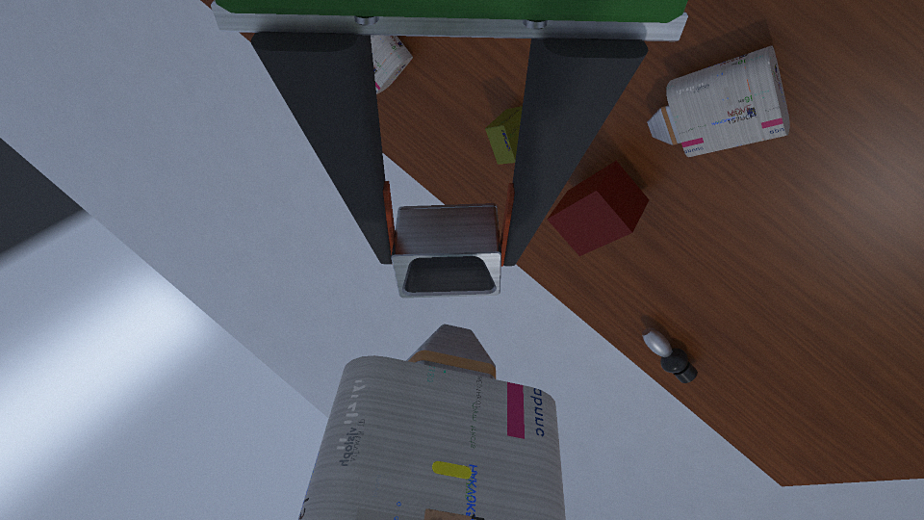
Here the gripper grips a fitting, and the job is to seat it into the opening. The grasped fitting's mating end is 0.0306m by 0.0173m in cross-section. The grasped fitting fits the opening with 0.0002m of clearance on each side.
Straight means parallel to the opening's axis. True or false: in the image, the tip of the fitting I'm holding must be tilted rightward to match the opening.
False

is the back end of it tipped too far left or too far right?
left

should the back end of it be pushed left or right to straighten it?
right

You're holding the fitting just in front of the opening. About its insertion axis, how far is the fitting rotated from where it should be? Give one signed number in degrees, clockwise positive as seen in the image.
+16°

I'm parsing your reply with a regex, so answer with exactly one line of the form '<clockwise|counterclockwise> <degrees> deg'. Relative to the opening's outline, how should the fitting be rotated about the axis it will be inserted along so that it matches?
counterclockwise 16 deg

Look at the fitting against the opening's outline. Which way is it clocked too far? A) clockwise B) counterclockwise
A

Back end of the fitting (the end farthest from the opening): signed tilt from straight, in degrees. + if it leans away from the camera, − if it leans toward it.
-3°

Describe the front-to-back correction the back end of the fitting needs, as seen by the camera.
Leaning away from the camera

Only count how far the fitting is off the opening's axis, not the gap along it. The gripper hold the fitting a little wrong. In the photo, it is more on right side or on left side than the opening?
Right side

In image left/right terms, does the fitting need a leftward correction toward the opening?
Yes

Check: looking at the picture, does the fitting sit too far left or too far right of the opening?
Too far right

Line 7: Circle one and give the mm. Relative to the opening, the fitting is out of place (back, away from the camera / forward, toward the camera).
Back, away from the camera, 2 mm
